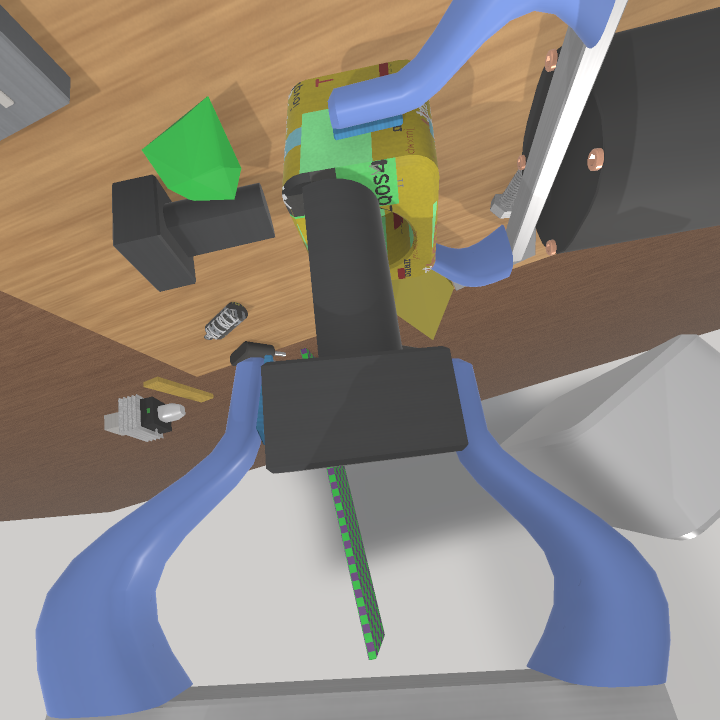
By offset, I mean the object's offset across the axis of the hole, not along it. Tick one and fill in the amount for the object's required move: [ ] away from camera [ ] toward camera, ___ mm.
Away from camera, 17 mm

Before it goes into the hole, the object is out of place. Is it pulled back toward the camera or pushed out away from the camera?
Pulled back

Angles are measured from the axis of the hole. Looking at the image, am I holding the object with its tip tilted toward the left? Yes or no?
Yes

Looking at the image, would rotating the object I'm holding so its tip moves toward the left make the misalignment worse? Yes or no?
Yes

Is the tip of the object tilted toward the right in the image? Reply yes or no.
no

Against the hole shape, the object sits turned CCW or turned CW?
CW

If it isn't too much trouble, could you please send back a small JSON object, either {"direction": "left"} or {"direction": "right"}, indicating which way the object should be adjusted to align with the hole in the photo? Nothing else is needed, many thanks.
{"direction": "right"}

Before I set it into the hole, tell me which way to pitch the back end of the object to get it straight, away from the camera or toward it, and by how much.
Toward the camera by 5°
